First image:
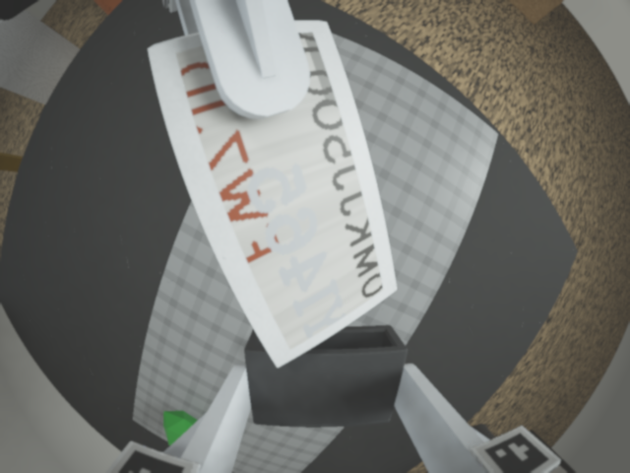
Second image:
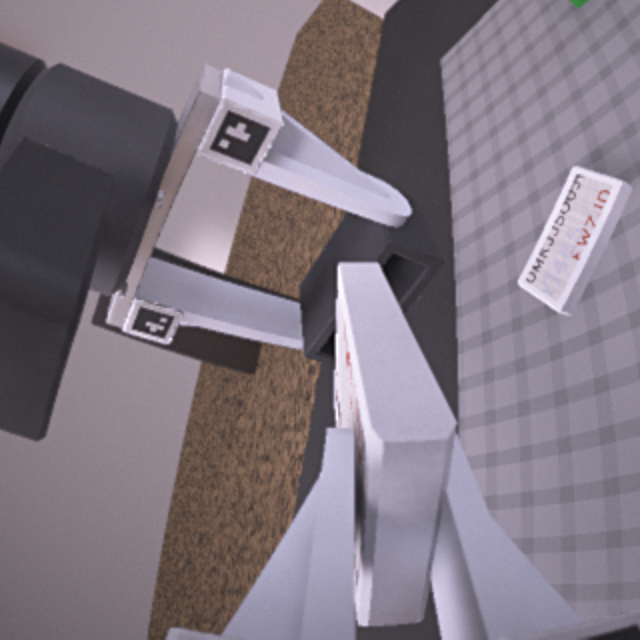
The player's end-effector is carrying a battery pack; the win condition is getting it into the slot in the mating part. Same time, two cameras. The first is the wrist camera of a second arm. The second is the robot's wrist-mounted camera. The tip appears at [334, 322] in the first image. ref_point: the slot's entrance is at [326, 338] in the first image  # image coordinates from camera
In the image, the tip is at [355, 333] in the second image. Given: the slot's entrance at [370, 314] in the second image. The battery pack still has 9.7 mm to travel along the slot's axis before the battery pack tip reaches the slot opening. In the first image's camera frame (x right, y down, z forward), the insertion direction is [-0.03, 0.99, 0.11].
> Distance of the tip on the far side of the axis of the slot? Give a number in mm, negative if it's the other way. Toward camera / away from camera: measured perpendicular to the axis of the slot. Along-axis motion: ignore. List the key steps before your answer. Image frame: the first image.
The first image: tip at [334, 322], slot at [326, 338]
The second image: tip at [355, 333], slot at [370, 314]
Let g be the gap along the axis, d the offset away from the first image's camera, and s the offset to the right in the first image
s ≈ 2.4 mm
In the first image it looks 5.4 mm out along the axis: 0.87 g + 0.49 d - 0.01 s = 5.4
In the second image it looks -5.9 mm across the axis (right is positive): 0.68 d - 0.73 s = -5.9
Solving: g = 9.7 mm, d = -6.1 mm
Answer: -6.1

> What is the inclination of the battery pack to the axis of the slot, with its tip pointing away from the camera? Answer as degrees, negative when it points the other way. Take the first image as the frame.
17

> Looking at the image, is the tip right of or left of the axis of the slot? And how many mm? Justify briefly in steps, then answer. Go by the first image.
Tip at [334, 322], slot at [326, 338]
Gap along the axis ≈ 9.7 mm
Pushed straight in, it lands at [332, 347]
Its miss has a component of 7.0 px right
Scale that way ≈ 2.89 px/mm
Offset = 7.0 / 2.89 = 2.4 mm
Answer: right, 2.4 mm

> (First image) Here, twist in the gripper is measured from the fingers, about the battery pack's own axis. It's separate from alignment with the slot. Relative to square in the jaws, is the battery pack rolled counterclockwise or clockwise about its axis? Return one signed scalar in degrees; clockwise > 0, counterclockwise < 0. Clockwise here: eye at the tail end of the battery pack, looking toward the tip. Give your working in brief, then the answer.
Across its tip, its midline runs from [276, 357] to [383, 289]
Square in the fingers, that would run from [276, 357] to [383, 289]
So it's rolled about 0°
Answer: 0

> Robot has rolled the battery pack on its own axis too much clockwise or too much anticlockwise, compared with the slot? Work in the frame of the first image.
anticlockwise

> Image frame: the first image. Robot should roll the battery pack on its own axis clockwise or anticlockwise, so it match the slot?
clockwise

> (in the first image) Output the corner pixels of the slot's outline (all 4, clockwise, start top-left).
[263, 328], [384, 329], [394, 345], [257, 345]

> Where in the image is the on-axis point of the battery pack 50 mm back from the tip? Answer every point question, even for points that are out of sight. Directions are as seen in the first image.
[282, 167]

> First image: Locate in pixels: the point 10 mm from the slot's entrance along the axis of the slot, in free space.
[327, 313]

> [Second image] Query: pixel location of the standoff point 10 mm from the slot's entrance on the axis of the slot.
[375, 336]

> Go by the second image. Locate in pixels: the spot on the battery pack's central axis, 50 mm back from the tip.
[374, 422]

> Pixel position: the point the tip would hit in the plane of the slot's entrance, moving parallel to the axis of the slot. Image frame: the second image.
[351, 312]

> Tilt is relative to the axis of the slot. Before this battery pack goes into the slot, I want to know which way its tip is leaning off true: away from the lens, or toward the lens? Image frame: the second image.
Away from the lens
